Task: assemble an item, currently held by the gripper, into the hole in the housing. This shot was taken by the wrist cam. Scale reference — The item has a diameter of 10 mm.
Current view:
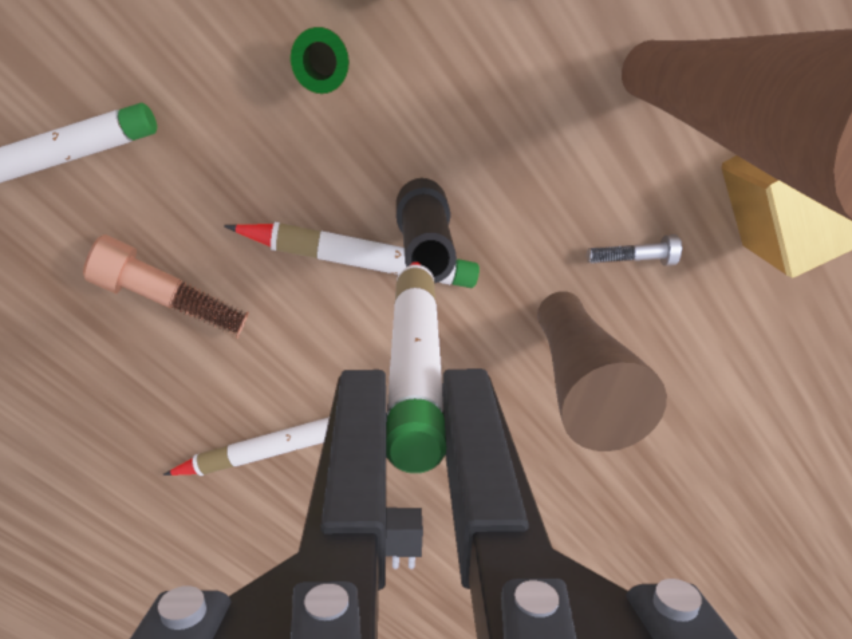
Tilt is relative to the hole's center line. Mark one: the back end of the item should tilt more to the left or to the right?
right
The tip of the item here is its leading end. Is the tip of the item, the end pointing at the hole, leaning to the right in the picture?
Yes
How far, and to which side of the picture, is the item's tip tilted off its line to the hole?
2° to the right
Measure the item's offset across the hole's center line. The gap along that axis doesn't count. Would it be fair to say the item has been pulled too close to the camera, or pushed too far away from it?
pulled
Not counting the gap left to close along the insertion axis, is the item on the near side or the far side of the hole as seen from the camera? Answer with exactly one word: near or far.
near
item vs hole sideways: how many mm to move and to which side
4.5 mm, right
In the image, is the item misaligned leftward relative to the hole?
Yes
